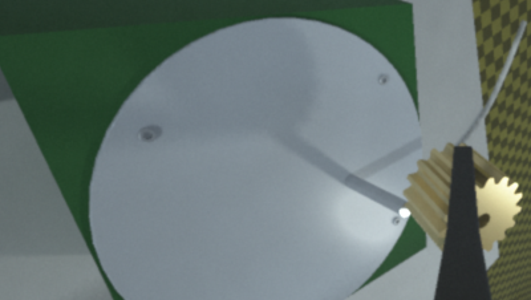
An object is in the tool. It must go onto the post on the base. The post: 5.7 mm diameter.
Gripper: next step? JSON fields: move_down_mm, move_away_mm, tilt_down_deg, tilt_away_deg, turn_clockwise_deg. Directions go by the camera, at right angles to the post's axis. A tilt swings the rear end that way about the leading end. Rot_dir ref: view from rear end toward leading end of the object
{"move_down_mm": 14.1, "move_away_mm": -1.8, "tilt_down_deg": -16, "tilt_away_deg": 6, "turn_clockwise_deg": 0}

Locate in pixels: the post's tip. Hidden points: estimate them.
(406,209)

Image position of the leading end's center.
(443,182)

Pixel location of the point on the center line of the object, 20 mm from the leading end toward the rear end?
(475,214)

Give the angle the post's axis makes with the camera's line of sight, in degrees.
48°

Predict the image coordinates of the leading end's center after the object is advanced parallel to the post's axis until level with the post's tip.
(425,175)

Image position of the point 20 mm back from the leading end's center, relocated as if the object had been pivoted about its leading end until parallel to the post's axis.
(488,200)

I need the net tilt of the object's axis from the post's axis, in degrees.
17°
